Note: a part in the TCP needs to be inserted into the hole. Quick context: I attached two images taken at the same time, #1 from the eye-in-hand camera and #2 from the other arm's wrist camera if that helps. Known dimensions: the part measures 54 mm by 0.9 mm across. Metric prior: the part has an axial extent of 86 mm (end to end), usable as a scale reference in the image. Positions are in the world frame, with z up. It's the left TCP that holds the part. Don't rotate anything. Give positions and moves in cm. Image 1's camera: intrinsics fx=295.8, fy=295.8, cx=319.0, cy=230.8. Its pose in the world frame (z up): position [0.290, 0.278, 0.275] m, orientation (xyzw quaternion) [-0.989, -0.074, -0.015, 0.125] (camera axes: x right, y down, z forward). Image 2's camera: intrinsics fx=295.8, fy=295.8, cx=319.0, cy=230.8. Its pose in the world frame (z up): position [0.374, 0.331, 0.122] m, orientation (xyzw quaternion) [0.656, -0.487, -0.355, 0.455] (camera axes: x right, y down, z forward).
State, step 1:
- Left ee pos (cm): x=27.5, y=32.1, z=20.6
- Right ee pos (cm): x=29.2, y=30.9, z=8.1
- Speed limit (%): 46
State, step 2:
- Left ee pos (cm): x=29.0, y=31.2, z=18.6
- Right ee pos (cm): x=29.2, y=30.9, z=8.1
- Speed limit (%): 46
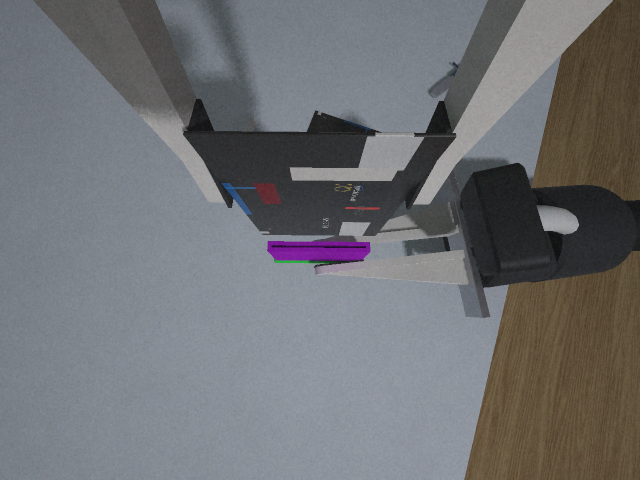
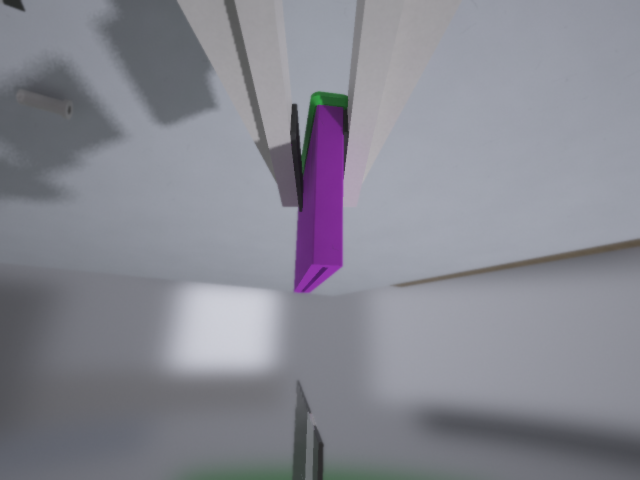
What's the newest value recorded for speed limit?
46%

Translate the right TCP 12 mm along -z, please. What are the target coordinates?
x=29.2, y=30.9, z=6.9
